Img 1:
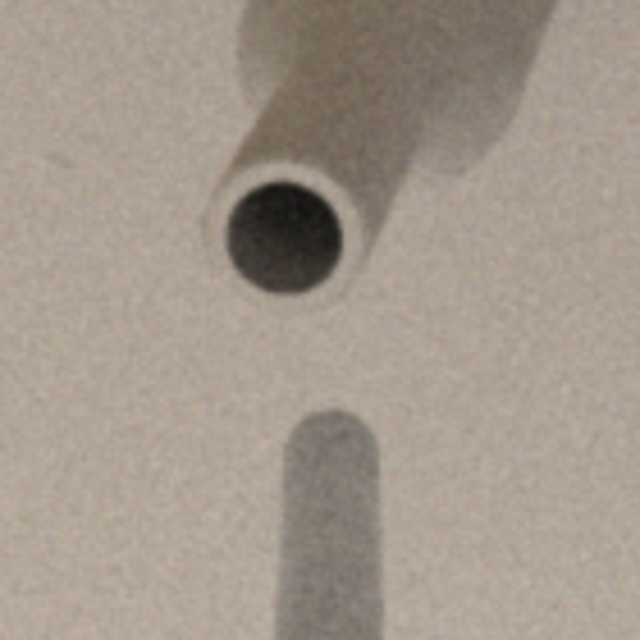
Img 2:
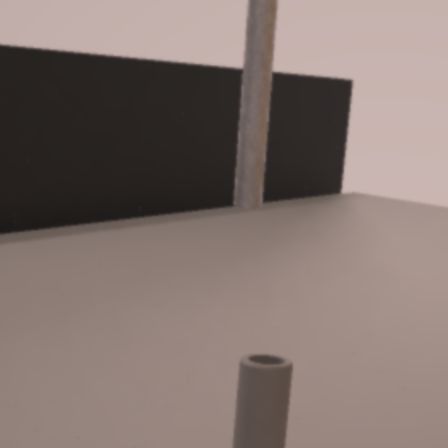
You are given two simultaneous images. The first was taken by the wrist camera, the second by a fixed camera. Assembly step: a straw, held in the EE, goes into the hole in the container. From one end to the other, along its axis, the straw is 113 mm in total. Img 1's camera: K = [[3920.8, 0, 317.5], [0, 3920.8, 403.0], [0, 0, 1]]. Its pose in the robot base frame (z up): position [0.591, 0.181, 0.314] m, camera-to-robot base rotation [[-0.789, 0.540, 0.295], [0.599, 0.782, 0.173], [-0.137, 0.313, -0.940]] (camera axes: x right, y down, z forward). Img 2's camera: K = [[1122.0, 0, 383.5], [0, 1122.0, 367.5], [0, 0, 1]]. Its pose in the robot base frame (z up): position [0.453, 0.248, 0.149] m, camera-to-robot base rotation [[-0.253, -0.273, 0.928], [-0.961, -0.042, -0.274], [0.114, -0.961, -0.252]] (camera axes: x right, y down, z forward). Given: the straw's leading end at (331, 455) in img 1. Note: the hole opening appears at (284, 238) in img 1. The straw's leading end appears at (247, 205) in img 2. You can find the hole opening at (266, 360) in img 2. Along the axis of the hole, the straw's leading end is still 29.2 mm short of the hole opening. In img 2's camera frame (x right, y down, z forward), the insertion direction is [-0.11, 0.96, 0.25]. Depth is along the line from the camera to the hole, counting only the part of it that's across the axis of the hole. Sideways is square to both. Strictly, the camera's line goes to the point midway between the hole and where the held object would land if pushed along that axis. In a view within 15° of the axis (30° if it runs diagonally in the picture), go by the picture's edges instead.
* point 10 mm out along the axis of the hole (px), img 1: (258, 287)
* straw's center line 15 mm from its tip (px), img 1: (330, 539)
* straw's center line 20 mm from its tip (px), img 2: (256, 91)
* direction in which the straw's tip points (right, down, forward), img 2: [-0.12, 0.91, 0.39]
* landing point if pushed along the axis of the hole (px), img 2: (234, 363)
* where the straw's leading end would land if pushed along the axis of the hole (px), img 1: (398, 293)

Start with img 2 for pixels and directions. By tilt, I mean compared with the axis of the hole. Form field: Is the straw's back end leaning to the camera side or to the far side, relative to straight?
The back end leans 8° to the camera side.

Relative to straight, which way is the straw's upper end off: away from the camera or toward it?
Its upper end is off toward the camera.

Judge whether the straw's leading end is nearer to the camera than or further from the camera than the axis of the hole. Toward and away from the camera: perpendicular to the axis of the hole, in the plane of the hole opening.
nearer

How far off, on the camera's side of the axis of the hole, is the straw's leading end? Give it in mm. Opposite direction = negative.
+4.5

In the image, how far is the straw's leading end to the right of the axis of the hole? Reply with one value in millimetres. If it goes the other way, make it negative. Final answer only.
-5.8

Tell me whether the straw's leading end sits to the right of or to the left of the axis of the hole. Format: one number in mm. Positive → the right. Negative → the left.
-5.8
